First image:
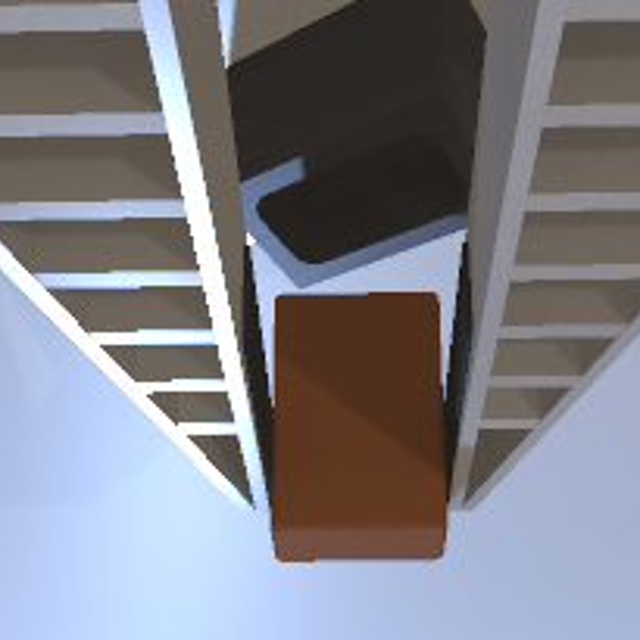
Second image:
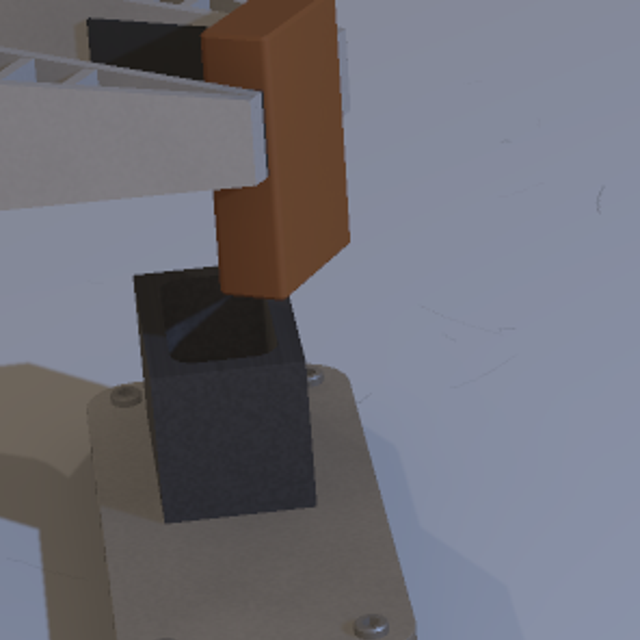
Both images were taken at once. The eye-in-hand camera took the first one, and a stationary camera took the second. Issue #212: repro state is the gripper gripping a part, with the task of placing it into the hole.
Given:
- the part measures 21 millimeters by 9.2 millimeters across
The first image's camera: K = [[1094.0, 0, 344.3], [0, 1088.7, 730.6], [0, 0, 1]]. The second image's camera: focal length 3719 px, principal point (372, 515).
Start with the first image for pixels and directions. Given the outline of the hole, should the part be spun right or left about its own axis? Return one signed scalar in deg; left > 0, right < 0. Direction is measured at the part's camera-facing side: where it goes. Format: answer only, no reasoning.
+30
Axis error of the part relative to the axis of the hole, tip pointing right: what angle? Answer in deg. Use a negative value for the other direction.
-3
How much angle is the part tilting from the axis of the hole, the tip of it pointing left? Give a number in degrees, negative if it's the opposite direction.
+3
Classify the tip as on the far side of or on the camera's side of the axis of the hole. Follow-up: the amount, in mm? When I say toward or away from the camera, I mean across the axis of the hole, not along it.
Far side, 10.5 mm
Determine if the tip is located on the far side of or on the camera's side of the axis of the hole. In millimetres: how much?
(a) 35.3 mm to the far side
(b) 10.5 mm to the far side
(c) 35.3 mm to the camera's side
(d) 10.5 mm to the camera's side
b
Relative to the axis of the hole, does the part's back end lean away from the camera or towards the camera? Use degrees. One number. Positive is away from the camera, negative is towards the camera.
-1
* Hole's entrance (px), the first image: (361, 204)
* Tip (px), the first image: (356, 314)
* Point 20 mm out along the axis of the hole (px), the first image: (353, 341)
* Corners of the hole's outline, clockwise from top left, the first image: (245, 203), (428, 124), (479, 204), (305, 270)
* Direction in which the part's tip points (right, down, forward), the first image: [0.00, -0.95, 0.30]
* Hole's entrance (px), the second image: (217, 316)
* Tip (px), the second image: (286, 269)
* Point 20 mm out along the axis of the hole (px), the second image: (204, 172)
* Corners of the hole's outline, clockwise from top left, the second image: (156, 281), (260, 270), (280, 353), (171, 365)
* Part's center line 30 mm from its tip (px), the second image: (270, 39)
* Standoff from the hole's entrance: 8.1 mm
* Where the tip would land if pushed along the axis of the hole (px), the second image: (291, 327)
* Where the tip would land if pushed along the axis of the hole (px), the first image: (360, 263)
